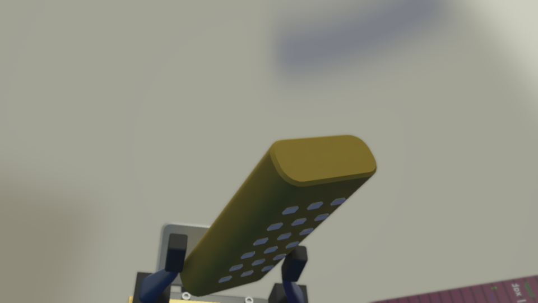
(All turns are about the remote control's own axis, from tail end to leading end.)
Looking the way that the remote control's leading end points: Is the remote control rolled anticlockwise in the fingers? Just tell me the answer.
No
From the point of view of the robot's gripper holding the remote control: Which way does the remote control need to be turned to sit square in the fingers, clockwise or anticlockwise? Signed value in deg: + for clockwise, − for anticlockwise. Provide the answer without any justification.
-24
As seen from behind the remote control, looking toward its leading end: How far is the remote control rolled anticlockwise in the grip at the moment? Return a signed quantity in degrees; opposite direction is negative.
-24
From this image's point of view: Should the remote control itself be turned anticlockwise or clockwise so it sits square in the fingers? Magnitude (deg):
24° clockwise
